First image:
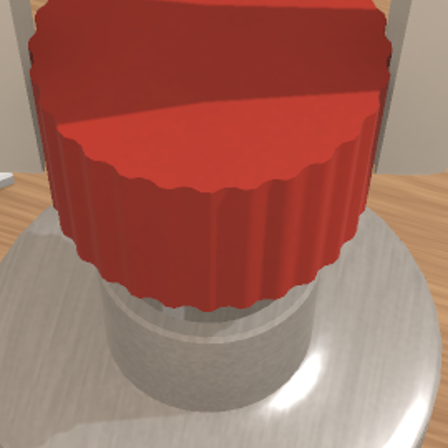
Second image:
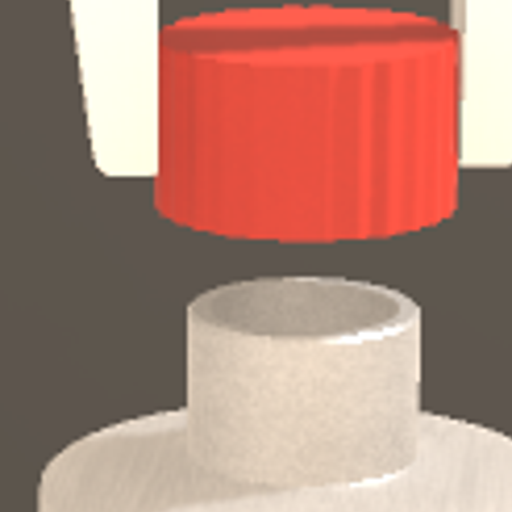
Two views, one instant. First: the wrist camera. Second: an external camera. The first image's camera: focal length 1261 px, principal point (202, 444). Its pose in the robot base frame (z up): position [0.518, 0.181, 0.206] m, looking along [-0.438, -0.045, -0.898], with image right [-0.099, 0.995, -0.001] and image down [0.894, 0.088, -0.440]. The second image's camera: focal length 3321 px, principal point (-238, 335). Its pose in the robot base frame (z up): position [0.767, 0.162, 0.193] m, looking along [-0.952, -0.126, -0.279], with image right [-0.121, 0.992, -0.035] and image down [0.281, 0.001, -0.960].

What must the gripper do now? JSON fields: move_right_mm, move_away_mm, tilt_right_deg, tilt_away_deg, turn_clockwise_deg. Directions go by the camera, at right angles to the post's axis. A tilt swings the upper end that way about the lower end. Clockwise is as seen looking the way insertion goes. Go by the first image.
{"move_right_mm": 0.0, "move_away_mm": 0.1, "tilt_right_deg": 0, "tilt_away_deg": 0, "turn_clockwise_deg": 0}
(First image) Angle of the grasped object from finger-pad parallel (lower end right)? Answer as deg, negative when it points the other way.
0.0
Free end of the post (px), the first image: (209, 242)
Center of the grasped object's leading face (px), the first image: (209, 176)
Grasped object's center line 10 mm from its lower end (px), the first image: (209, 103)
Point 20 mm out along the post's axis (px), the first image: (209, 107)
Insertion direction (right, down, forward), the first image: [0.00, 0.44, 0.90]
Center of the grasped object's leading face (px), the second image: (304, 203)
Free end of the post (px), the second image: (303, 307)
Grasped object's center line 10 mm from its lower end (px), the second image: (305, 104)
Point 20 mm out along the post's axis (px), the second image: (305, 109)
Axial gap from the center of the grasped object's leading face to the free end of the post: 10.6 mm
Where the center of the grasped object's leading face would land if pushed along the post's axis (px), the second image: (303, 307)
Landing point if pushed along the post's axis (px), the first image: (209, 243)
